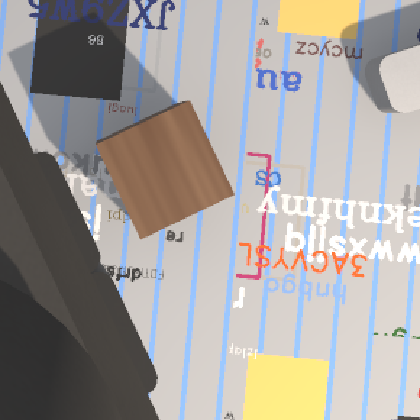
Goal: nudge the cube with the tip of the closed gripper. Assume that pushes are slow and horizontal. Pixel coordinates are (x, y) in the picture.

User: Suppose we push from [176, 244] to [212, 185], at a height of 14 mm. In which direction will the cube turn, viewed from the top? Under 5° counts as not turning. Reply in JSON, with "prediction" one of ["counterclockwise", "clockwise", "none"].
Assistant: {"prediction": "counterclockwise"}
